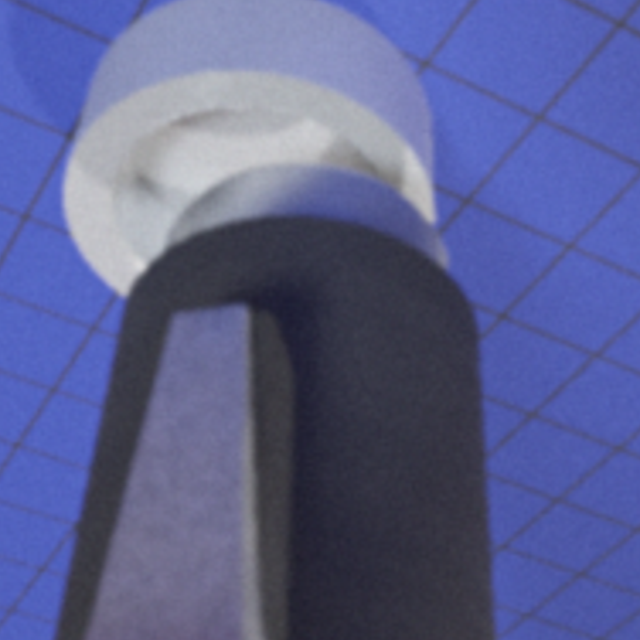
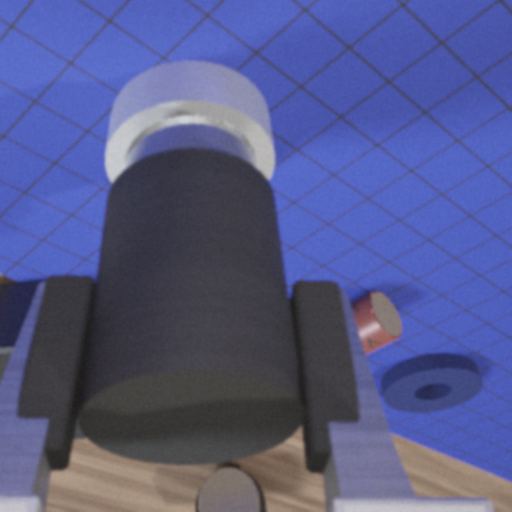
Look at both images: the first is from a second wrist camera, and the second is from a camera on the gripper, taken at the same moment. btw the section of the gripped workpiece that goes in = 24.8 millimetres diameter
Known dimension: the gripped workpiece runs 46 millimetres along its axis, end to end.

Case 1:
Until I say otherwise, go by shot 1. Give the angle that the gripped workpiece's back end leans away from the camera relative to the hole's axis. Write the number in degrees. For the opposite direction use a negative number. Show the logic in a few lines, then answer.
If it were straight, the gripped workpiece would be seen about 46° from end-on
It's seen about 46° from end-on
Its back end leans 46 - 46 = 0°
Answer: 0
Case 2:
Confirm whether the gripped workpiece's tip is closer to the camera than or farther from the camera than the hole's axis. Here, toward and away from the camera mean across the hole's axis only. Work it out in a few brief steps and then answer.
Shot 1: tip at (306, 262), hole at (249, 217)
Shot 2: tip at (191, 169), hole at (190, 165)
Let g be the gap along the axis, d the offset away from shot 1's camera, and s the offset to the right in shot 1
s ≈ 5.5 mm
In shot 1 it looks 3.4 mm out along the axis: 0.7 g + 0.72 d - 0.02 s = 3.4
In shot 2 it looks 0.1 mm across the axis (right is positive): 0.95 d + 0.31 s = 0.1
Solving: g = 6.8 mm, d = -1.7 mm
Answer: closer
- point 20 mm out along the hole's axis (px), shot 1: (227, 388)
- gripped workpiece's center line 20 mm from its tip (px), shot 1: (291, 451)
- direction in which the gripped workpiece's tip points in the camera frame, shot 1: [0.03, -0.67, 0.74]
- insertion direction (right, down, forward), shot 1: [0.03, -0.67, 0.74]
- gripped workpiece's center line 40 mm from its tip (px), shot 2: (192, 377)
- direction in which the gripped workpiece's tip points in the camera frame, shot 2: [-0.04, -0.67, 0.74]
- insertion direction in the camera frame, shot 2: [-0.04, -0.67, 0.74]
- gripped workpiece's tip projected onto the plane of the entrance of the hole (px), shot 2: (191, 144)
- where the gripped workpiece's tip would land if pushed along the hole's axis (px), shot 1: (310, 209)
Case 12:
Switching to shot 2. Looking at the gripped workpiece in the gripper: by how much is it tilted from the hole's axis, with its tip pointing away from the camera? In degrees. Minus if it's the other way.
0
